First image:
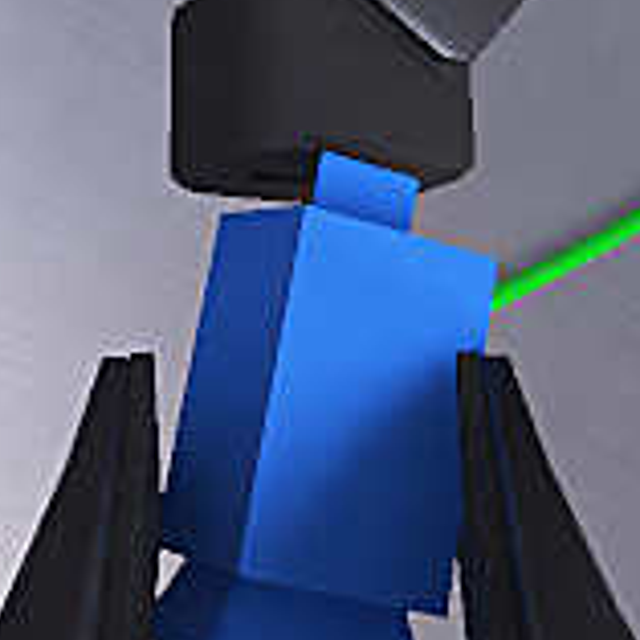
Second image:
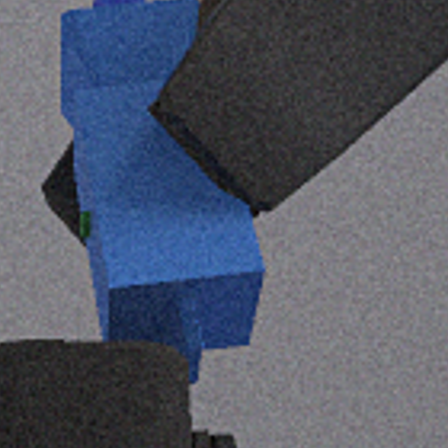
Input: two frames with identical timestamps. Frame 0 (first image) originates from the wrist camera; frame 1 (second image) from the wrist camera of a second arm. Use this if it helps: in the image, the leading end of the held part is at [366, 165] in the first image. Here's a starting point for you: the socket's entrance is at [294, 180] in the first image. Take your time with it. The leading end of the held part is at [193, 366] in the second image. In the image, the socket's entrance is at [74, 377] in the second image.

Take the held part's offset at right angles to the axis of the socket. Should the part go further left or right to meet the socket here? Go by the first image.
left

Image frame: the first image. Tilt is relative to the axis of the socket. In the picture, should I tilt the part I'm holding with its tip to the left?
Yes

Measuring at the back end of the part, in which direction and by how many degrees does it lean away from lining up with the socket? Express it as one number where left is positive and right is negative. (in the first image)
+12°

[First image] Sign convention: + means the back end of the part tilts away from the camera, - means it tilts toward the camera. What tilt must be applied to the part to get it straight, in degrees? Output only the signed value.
-3

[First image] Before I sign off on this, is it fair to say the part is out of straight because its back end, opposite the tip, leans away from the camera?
Yes

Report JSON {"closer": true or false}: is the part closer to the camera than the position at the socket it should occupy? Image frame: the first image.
{"closer": true}
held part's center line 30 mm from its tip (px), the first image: [299, 555]
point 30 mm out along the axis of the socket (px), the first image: [299, 550]
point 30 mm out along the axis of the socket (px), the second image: [74, 125]
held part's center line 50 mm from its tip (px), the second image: [117, 13]
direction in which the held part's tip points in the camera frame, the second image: [0.11, 0.73, -0.67]
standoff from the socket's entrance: 1.2 mm
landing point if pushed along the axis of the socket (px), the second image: [193, 378]
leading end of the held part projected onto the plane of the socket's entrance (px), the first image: [366, 150]

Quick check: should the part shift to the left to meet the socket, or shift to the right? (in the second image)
It should shift to the left.

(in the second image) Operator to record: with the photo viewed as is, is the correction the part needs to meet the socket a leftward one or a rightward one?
Leftward
